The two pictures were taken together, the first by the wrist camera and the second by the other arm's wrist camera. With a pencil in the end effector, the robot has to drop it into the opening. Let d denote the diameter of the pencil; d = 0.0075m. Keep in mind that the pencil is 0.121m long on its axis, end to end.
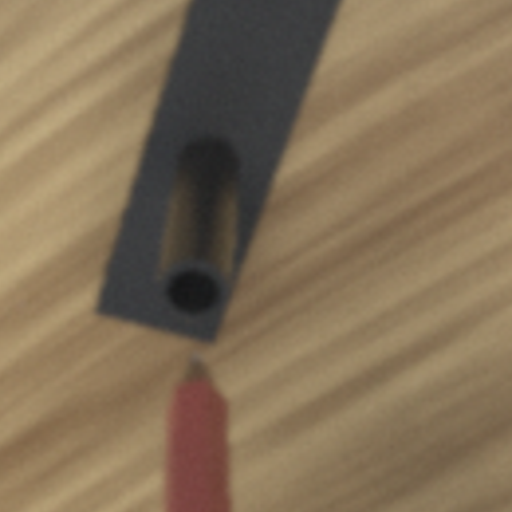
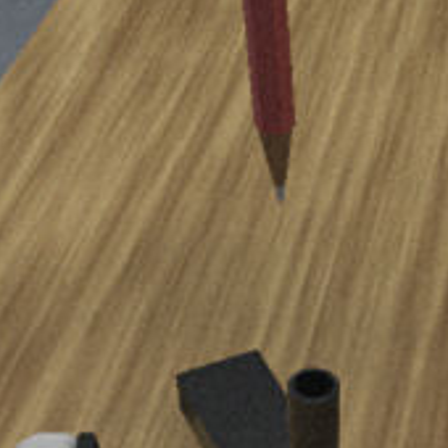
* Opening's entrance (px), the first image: [193, 291]
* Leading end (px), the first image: [196, 354]
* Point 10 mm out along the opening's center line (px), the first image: [189, 325]
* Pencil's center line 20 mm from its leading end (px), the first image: [196, 423]
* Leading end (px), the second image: [281, 203]
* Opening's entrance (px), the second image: [313, 384]
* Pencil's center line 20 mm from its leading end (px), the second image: [272, 99]
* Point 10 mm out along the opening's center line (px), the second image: [312, 347]
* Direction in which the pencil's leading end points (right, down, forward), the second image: [0.06, 0.76, 0.65]
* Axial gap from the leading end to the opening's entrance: 36.7 mm
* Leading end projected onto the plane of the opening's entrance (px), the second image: [286, 350]
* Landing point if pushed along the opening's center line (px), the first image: [210, 225]
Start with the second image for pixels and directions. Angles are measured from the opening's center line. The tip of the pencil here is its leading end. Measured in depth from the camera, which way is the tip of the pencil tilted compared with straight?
Toward the camera
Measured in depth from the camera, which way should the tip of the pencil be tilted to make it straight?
Away from the camera
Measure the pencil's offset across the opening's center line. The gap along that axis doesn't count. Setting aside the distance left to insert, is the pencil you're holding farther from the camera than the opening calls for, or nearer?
Farther
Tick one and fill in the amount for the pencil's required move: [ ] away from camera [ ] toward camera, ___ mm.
Toward camera, 10.4 mm
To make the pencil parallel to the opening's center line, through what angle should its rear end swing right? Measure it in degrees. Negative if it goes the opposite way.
3
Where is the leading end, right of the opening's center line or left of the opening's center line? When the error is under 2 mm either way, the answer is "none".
Left
